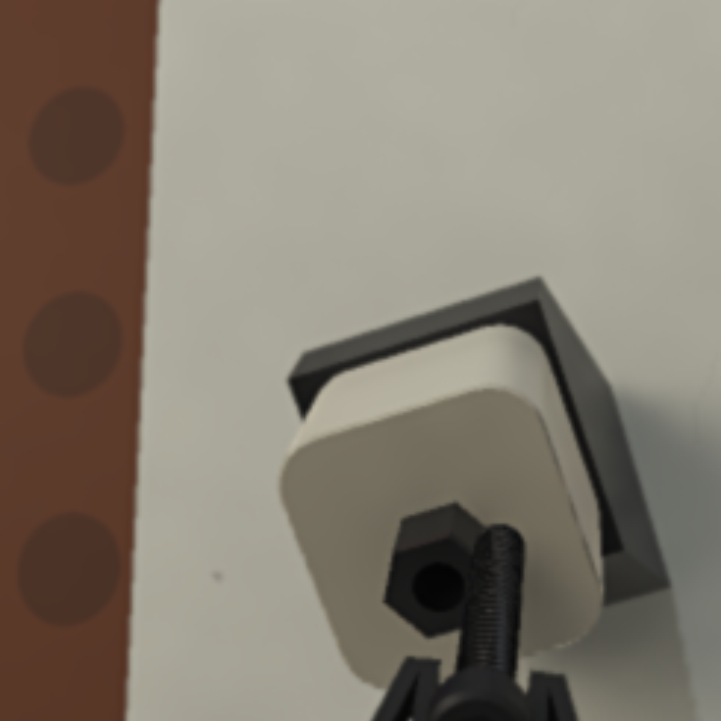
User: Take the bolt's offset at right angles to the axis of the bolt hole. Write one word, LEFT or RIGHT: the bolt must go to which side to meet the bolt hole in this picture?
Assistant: LEFT
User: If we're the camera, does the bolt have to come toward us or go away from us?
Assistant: away from us
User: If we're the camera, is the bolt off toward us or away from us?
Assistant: toward us
